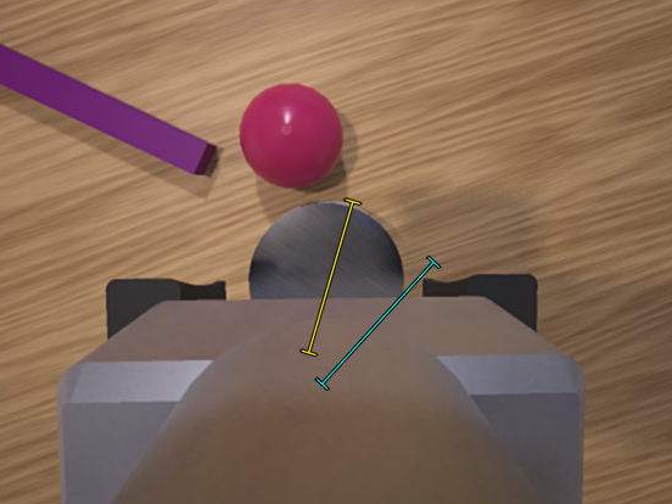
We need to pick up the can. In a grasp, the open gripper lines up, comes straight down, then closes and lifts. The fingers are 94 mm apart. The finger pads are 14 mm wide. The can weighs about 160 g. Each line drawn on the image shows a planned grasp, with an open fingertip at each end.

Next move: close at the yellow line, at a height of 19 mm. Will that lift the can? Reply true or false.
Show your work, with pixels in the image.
Open fingertips: (308, 352) and (352, 201)
Way in: clear.
The fingers overlap it by 16 mm from their tips.
Width at the pads: 84 mm
Once gripped, the pads press on it head-on.
Weight: about 160 g
Center of mass: (326, 272), 3 mm horizontally from the middle of where it's gripped
The pads can hold that.
Answer: true
